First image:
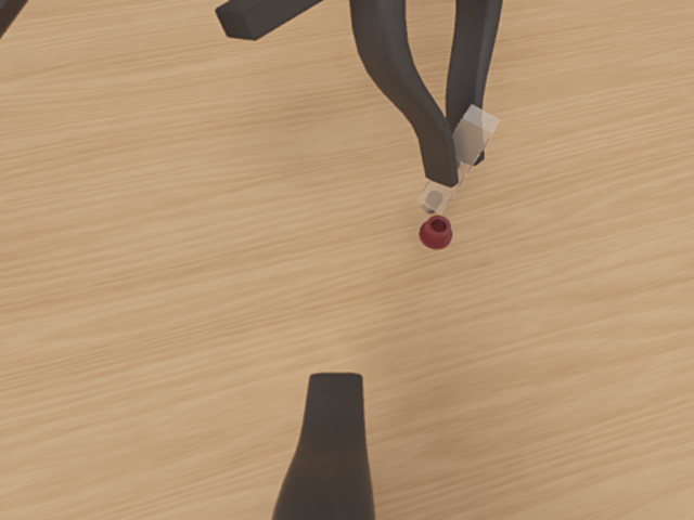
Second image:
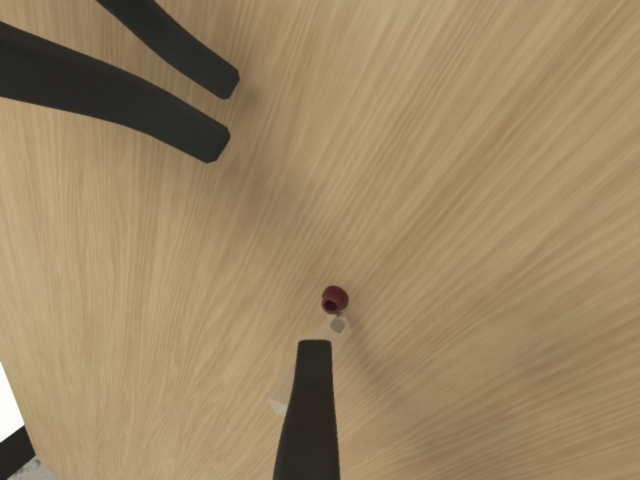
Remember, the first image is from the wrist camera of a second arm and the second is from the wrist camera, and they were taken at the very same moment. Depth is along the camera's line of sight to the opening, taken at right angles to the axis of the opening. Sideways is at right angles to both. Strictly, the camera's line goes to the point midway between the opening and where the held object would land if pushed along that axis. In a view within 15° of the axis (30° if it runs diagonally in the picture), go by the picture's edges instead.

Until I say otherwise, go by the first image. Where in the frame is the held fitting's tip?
(429, 207)

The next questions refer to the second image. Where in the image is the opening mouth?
(330, 306)

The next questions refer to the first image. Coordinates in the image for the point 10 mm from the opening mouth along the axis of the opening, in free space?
(443, 210)

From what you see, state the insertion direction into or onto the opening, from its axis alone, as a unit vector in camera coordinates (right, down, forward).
[-0.01, 0.49, 0.87]

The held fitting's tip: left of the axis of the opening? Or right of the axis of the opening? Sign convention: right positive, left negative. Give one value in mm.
-6

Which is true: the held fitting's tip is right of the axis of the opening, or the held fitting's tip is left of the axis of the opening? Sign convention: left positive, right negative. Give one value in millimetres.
6

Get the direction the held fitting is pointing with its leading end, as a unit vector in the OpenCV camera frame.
[-0.16, 0.45, 0.88]

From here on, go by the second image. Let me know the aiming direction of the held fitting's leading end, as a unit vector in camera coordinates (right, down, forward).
[0.49, -0.43, 0.76]

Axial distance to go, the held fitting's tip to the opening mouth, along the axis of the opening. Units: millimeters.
2 mm

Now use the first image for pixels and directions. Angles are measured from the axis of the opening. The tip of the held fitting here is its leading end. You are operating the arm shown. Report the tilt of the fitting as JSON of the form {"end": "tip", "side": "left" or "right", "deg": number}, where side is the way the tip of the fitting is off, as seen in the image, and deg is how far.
{"end": "tip", "side": "left", "deg": 9}

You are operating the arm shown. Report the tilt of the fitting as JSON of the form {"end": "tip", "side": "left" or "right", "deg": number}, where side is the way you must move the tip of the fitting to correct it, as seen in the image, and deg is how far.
{"end": "tip", "side": "right", "deg": 9}

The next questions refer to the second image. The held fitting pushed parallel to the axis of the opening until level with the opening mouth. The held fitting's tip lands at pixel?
(345, 313)

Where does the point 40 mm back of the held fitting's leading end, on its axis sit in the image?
(296, 386)

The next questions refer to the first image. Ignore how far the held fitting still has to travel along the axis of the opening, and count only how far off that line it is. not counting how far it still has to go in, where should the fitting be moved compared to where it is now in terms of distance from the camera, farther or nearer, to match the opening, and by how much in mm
nearer, 5 mm

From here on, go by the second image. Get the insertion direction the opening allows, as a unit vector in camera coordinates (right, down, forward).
[0.38, -0.38, 0.84]

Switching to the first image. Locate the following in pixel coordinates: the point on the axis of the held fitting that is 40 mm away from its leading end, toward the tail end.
(469, 140)

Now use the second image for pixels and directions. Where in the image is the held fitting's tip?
(343, 316)

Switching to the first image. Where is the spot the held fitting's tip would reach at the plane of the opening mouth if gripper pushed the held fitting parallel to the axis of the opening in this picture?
(428, 211)

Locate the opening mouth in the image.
(438, 225)

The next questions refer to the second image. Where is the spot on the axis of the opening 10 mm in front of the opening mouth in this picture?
(323, 319)
